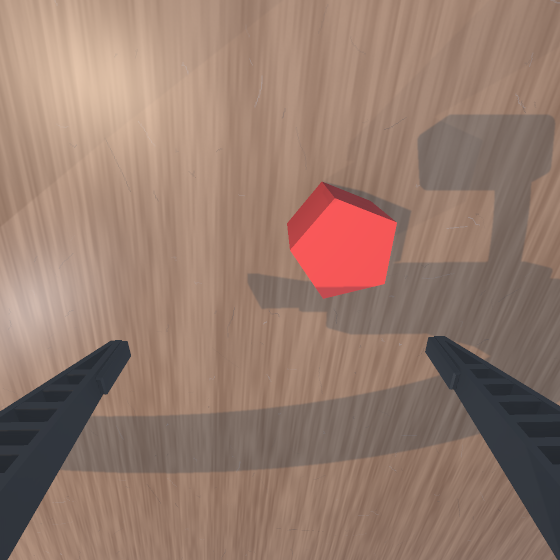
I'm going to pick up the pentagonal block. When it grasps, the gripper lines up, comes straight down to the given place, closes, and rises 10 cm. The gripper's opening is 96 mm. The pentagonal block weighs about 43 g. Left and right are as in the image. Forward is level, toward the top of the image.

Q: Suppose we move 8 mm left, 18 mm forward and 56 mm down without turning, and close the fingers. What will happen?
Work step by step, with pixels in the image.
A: Open fingertips: (153, 240) and (364, 237)
Their height above the table: 21 mm
Way in: a finger hits the pentagonal block at (377, 245).
Answer: A finger hits the pentagonal block on the way in.
